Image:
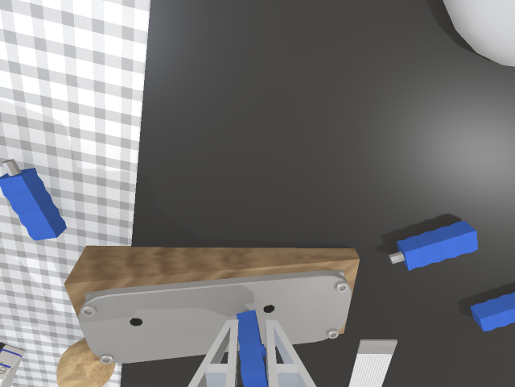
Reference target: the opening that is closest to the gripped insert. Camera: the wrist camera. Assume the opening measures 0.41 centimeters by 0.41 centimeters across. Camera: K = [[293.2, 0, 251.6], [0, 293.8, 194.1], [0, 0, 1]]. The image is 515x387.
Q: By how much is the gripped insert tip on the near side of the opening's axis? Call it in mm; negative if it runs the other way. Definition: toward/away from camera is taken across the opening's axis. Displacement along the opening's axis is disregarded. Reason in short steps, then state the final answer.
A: Tip at [246, 313], opening at [269, 308]
Gap along the axis ≈ 1.3 mm
Pushed straight in, it lands at [246, 310]
Its miss has a component of 2.8 px to the near side
Scale that way ≈ 1.81 px/mm
Offset = 2.8 / 1.81 = 1.5 mm
Final answer: 1.5
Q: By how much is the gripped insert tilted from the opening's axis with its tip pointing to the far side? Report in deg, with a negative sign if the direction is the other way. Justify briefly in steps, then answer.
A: If it were straight, the gripped insert would be seen about 50° from end-on
It's seen about 42° from end-on
Its back end leans 50 - 42 = 8° to the near side, so its tip points to the far side
Final answer: 8
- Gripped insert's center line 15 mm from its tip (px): [250, 345]
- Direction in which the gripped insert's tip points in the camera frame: [-0.11, -0.33, 0.94]
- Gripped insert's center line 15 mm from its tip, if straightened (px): [251, 350]
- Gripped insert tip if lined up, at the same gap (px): [269, 311]
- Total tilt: 8 degrees
